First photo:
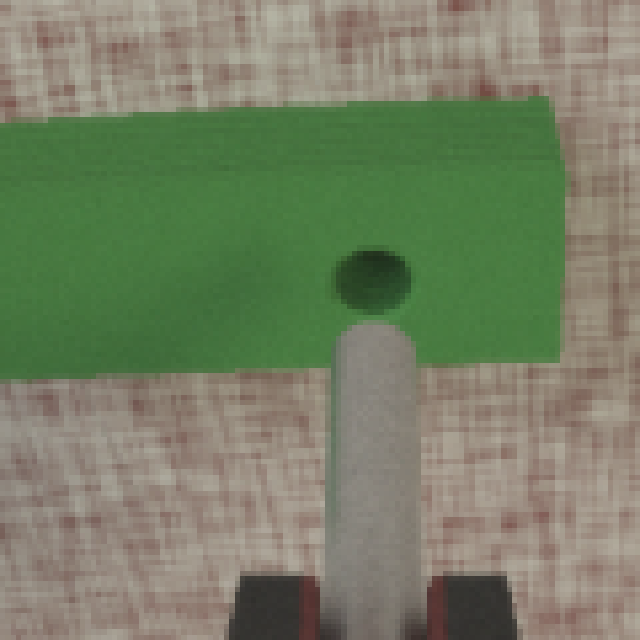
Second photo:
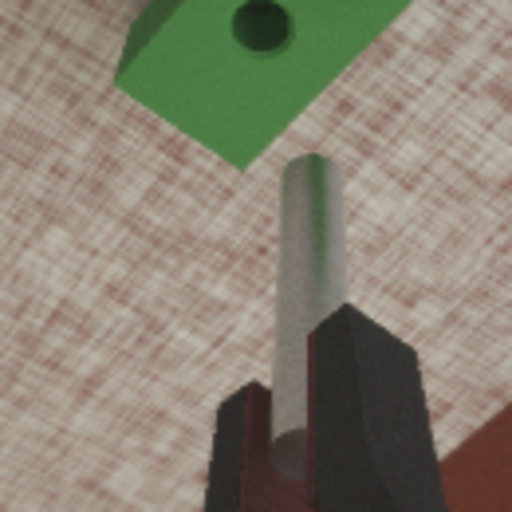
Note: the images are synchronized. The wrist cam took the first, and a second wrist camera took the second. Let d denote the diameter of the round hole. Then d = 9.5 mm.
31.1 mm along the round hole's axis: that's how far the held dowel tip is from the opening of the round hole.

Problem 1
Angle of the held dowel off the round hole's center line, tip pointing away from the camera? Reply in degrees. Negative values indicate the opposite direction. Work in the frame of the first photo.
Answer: 0
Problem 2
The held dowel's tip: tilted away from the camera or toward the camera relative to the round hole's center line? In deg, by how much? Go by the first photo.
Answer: 0°
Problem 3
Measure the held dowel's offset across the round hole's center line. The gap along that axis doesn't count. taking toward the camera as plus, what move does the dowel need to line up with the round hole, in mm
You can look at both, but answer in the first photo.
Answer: -11.2 mm
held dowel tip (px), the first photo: (373, 358)
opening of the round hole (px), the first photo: (373, 286)
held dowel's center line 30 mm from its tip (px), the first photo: (373, 556)
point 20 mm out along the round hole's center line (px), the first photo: (373, 382)
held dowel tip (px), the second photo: (312, 180)
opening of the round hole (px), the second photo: (260, 28)
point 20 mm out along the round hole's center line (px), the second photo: (254, 93)
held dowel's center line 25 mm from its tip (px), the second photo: (311, 298)
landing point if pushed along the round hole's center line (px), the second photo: (312, 69)
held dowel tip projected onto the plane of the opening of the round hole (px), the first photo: (373, 207)
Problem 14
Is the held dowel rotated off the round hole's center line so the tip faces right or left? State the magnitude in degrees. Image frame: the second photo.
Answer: 0°
